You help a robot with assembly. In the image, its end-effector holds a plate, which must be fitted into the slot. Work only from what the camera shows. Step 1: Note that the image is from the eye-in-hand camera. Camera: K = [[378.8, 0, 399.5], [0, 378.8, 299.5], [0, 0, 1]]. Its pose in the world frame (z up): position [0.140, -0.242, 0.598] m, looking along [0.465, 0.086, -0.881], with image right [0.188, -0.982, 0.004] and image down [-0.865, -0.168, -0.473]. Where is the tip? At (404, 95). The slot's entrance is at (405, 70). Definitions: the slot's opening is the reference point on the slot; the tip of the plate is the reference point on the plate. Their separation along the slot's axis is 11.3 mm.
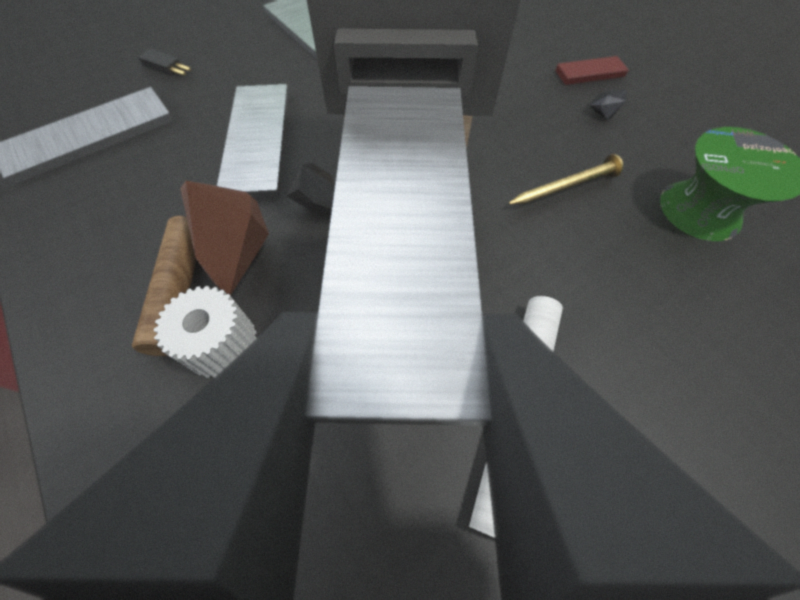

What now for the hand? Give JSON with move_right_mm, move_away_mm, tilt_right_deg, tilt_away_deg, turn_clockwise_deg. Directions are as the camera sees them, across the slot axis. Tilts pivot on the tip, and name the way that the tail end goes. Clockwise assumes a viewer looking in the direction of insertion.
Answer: {"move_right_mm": 0.3, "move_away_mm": -0.4, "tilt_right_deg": 0, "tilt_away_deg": 0, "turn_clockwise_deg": 0}

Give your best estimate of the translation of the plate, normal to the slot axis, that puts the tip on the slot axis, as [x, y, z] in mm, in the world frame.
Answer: [0.0, -0.3, 0.4]

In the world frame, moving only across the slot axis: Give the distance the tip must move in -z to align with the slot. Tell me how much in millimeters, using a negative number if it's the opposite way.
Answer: -0.4

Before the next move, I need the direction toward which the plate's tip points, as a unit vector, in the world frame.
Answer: [0.99, 0.17, 0.00]

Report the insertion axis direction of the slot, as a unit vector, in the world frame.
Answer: [0.98, 0.18, 0.00]
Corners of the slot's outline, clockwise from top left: (348, 57), (463, 58), (459, 83), (351, 82)
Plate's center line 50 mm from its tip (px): (401, 237)
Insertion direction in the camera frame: [0.01, -0.88, 0.47]
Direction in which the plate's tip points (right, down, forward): [0.02, -0.88, 0.47]
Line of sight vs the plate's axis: 33.4°
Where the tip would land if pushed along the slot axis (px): (404, 72)
